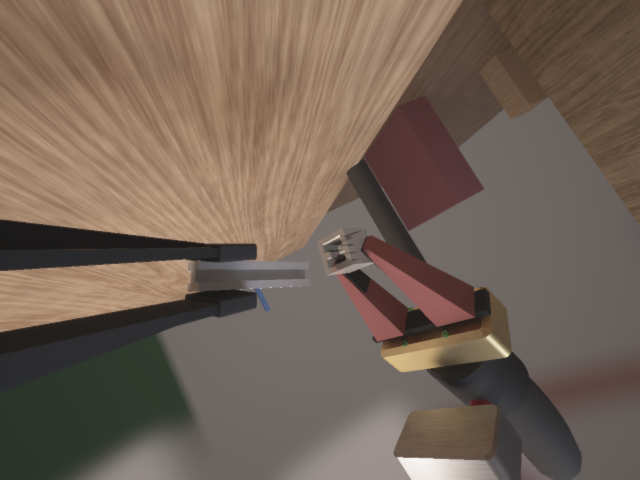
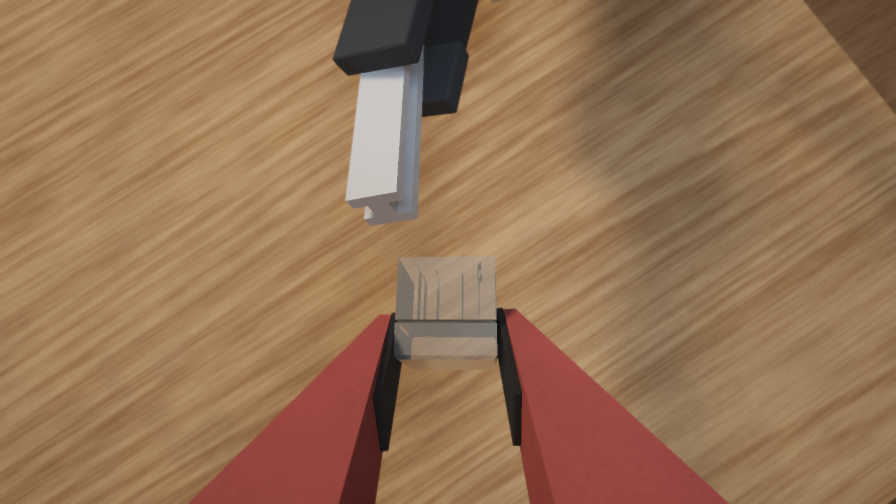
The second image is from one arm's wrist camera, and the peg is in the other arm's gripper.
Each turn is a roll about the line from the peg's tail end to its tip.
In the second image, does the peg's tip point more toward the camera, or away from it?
Toward
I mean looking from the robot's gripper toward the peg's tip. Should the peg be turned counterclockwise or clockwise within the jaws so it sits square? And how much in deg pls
9 degrees clockwise
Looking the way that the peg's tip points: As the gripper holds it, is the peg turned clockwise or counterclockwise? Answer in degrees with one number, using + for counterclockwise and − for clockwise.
+9
